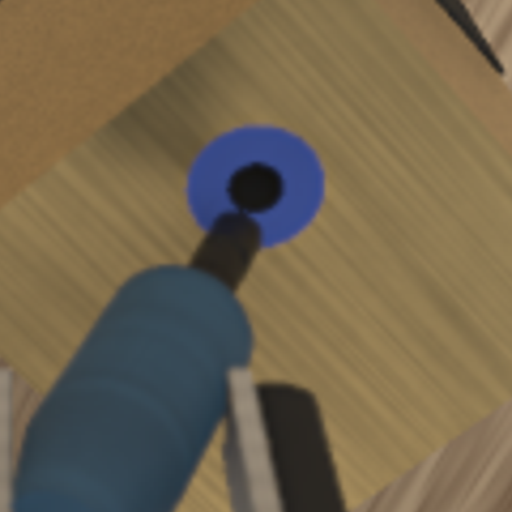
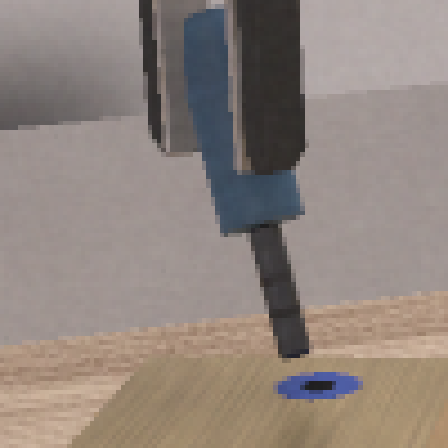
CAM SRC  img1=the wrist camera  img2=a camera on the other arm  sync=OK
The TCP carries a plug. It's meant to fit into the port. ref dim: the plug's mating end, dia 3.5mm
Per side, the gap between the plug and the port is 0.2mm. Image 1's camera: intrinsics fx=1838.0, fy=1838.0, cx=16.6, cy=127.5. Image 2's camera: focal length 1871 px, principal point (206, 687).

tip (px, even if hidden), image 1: (239, 231)
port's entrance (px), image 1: (255, 188)
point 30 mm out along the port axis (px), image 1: (323, 445)
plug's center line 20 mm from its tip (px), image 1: (150, 383)
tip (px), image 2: (296, 357)
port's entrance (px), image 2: (318, 386)
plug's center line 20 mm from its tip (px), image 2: (248, 167)
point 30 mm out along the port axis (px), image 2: (304, 90)
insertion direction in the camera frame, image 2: [0.07, 0.89, 0.44]
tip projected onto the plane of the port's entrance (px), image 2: (298, 386)
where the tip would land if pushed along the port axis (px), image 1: (234, 209)
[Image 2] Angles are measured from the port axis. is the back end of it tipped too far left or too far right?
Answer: left
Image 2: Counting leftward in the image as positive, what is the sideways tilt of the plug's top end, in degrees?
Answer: 11.3°
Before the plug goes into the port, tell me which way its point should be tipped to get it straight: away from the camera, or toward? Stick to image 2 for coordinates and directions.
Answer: Away
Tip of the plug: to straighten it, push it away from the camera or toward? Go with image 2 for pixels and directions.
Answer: Away
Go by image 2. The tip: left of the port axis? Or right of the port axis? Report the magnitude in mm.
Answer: 2.1 mm left
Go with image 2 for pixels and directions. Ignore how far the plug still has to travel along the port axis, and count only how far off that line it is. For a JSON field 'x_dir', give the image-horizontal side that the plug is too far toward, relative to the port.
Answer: left
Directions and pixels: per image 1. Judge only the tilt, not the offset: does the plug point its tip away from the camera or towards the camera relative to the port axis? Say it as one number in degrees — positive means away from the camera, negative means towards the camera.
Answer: 6.3
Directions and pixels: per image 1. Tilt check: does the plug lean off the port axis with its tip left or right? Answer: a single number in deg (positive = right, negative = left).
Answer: 19.7
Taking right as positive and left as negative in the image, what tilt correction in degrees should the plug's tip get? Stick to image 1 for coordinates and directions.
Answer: -19.7°
